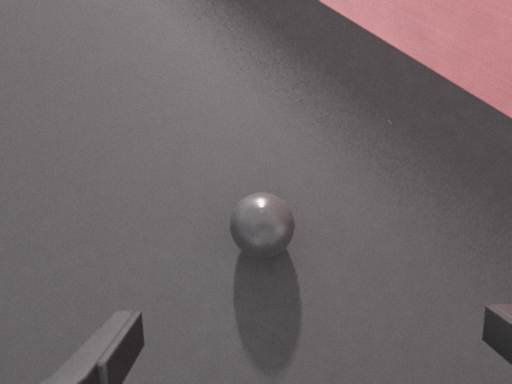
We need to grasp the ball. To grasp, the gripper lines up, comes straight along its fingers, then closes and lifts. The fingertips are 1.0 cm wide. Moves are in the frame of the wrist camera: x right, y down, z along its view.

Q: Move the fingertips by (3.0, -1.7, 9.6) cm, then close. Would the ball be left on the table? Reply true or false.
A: true

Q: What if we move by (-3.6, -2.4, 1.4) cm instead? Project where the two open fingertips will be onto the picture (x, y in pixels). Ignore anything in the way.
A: (48, 232) and (336, 227)

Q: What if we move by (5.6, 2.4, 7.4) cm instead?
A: (303, 310) and (482, 306)

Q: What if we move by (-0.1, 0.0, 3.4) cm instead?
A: (173, 288) and (413, 284)
